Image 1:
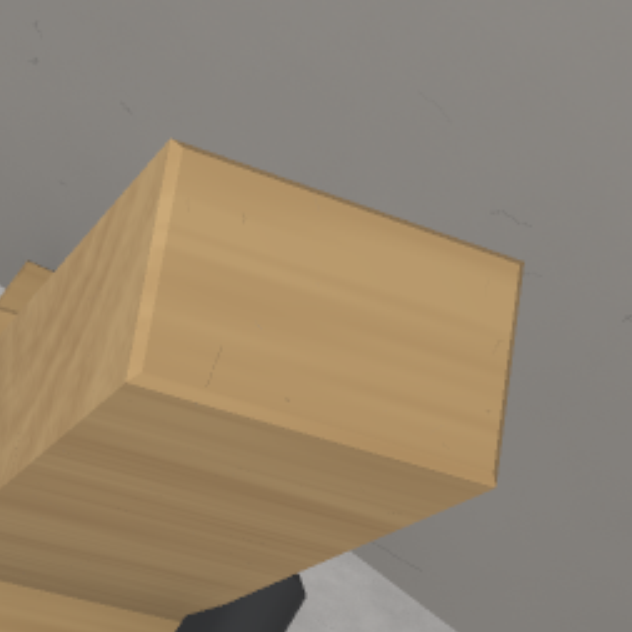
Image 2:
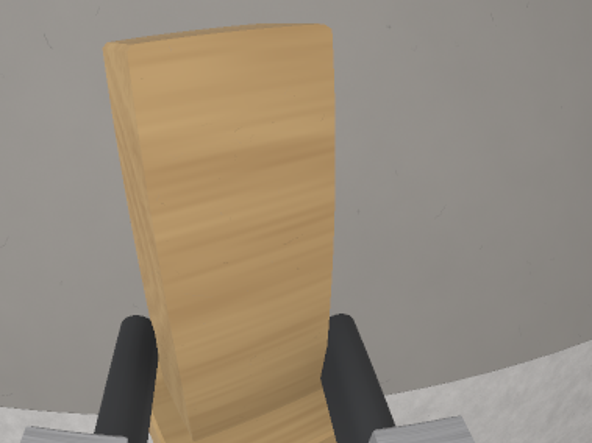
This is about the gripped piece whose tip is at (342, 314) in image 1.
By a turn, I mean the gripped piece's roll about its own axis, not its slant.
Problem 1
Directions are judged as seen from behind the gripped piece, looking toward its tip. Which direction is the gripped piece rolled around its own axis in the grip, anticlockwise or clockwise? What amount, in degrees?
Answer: 22° clockwise
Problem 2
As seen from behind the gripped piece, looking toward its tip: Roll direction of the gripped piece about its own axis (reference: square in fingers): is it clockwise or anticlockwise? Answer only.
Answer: clockwise
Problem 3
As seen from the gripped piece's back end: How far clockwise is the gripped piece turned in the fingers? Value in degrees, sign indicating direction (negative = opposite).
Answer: 22
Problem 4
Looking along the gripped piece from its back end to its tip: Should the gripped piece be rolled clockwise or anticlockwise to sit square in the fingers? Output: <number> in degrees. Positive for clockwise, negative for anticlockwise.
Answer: -22
